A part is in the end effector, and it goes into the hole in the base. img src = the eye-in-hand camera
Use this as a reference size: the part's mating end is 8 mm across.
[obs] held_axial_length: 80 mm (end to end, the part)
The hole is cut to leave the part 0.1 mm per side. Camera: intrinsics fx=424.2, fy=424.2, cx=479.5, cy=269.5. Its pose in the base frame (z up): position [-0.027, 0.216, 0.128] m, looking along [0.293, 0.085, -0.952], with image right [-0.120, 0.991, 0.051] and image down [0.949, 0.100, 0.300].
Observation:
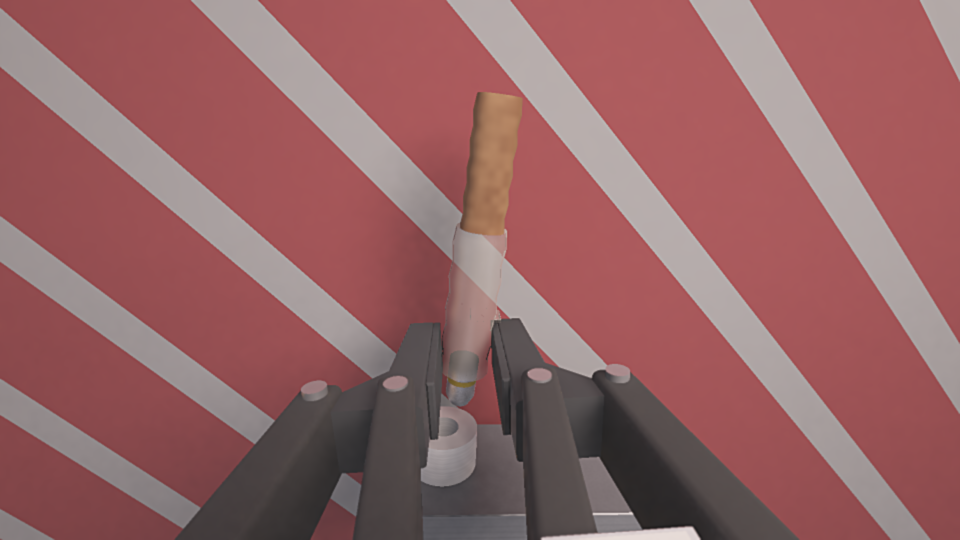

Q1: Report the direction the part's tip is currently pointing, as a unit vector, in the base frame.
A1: [1.00, -0.01, -0.03]
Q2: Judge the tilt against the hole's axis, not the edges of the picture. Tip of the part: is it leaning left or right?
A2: Left.
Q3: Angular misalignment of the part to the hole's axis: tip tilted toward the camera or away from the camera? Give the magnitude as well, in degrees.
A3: Away, 1.7 degrees
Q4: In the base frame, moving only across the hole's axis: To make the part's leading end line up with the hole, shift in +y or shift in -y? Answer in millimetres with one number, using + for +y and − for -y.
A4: -4.0
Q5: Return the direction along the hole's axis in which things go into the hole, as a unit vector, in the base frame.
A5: [1.00, 0.08, 0.00]
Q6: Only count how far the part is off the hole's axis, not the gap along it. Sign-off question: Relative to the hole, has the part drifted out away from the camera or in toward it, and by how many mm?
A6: Out away from the camera, 3.0 mm
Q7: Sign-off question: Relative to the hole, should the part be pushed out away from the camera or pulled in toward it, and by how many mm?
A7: In toward the camera, 3.0 mm
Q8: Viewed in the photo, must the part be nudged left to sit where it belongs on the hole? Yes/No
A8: Yes
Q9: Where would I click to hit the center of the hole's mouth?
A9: (443, 426)
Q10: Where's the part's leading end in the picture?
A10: (458, 400)
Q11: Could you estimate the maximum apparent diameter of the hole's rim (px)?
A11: 29 px
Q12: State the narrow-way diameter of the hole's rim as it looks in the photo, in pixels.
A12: 19 px
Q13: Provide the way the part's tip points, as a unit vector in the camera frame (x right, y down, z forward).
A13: [-0.13, 0.94, 0.32]
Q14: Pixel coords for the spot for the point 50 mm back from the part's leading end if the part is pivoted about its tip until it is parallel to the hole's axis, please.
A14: (464, 224)
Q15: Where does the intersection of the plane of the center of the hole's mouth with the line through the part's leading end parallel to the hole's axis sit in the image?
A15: (458, 419)
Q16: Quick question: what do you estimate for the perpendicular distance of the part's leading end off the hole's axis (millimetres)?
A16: 5.0 mm
